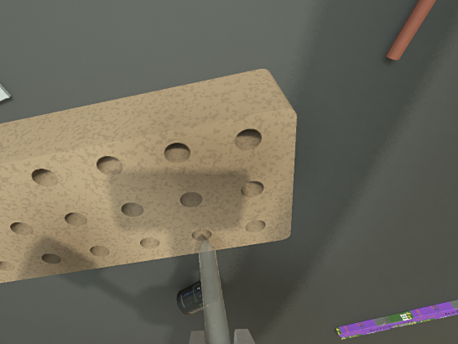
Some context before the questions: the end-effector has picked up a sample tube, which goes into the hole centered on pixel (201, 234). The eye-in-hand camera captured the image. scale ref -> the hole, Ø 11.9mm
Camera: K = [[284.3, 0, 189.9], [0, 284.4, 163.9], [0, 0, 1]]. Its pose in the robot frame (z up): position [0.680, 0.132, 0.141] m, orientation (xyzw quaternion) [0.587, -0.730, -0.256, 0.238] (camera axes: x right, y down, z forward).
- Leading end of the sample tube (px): [205, 241]
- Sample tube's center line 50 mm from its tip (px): [217, 333]
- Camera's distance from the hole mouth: 17.5 cm
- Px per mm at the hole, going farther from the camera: 1.0
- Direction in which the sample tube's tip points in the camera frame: [-0.03, -0.41, 0.91]
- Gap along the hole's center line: 15.5 mm
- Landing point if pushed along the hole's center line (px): [203, 218]
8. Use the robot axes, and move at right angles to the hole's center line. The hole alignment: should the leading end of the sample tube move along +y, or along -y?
+y
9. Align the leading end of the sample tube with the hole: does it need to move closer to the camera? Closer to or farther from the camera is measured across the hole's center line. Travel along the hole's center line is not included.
No
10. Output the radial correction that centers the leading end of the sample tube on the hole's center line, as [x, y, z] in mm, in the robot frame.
[-15.5, 3.6, 0.0]
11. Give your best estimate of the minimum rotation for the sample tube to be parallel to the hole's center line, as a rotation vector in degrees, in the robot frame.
[-3, -17, 0]
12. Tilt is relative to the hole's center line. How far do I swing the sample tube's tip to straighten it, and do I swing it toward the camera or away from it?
17°, toward the camera
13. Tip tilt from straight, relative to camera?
17° away from the camera.
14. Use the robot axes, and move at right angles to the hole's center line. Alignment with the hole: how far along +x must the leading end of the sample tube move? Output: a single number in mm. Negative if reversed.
-15.5
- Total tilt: 17°
